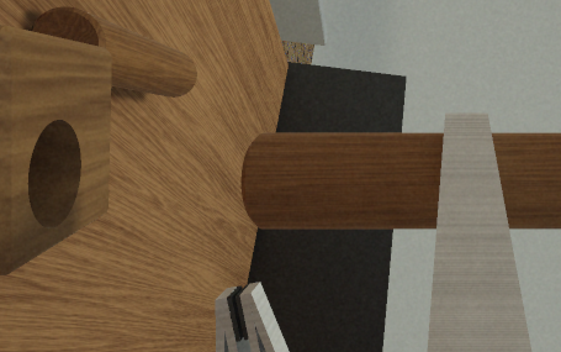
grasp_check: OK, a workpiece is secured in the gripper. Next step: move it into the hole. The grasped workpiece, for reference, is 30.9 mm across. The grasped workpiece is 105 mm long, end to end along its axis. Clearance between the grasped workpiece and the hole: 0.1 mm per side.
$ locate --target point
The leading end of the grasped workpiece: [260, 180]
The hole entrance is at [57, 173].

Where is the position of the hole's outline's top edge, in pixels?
[62, 120]
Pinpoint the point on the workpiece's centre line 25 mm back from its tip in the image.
[337, 180]
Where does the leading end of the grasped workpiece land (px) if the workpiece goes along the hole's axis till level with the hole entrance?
[55, 169]
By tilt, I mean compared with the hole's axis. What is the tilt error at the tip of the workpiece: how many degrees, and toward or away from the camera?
19° away from the camera
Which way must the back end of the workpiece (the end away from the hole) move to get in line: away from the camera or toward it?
Away from the camera
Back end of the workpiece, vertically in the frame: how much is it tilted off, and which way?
3°, up
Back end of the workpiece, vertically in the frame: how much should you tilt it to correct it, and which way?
3°, down
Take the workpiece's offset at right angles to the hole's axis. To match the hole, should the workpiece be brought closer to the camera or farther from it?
Farther
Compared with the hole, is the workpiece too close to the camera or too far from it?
Too close
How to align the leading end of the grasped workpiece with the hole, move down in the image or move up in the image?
down
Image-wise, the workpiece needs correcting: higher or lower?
Lower
